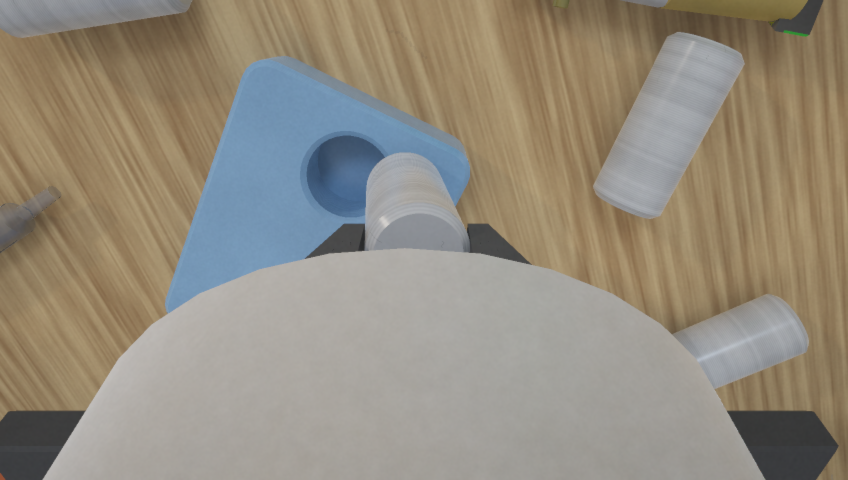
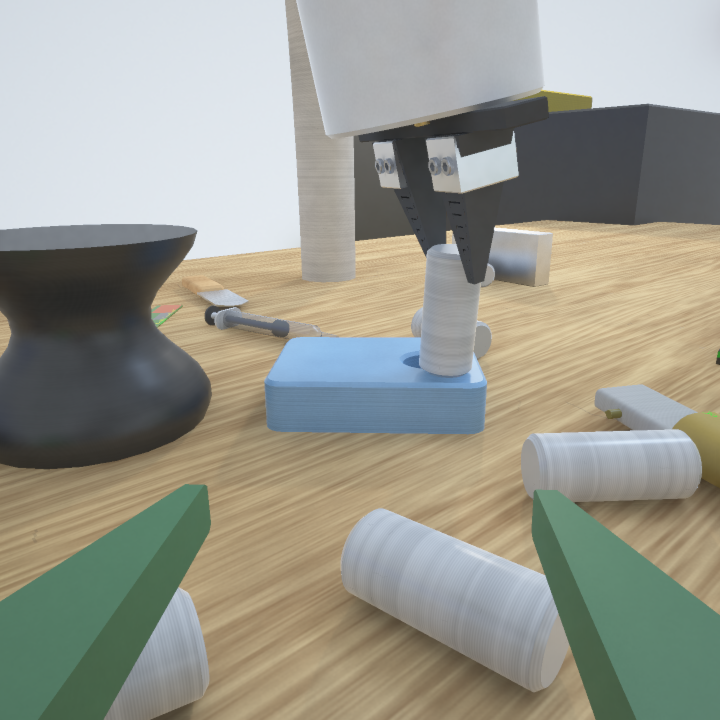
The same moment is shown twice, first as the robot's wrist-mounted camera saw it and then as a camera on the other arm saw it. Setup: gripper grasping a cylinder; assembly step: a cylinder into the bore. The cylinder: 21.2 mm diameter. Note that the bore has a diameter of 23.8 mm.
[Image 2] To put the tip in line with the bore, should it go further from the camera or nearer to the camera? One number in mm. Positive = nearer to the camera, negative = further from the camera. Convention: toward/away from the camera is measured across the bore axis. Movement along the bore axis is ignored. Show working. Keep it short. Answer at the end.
Image 2: tip at [444, 368], bore at [430, 359]
Image 1: tip at [404, 188], bore at [348, 179]
Let g be the gap along the axis, d the offset away from image 2's camera, and s the offset to the right in image 2
s ≈ 6.0 mm
In image 2 it looks -3.6 mm out along the axis: 0.95 g + 0.3 d = -3.6
In image 1 it looks 14.9 mm across the axis (right is positive): -1.0 d + 0.02 s = 14.9
Solving: g = 0.9 mm, d = -14.8 mm
=> -14.8

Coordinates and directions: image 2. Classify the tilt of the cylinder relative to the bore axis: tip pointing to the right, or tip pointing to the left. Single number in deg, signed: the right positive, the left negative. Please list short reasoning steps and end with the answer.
Tip at [444, 368]
30 mm back along its center line: [451, 297]
If it were straight, that would be at [447, 295]
The difference has a component of 3.8 px to the right
At about 2.61 px/mm, that's 3.8 / 2.61 = 1.5 mm
Its tail end leans asin(1.5 / 30) = 3° that way, so its tip points to the left
=> -3

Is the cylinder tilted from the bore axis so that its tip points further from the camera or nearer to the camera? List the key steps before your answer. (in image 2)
If it were straight, the cylinder would be seen about 72° from end-on
It's seen about 67° from end-on
Its tail end leans 72 - 67 = 5° nearer to the camera, so its tip points further from the camera
=> Further
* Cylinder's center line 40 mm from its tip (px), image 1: [415, 240]
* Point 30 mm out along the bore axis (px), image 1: [330, 213]
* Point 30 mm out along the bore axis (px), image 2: [432, 290]
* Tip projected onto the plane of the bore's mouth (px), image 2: [444, 370]
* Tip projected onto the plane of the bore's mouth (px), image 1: [404, 187]
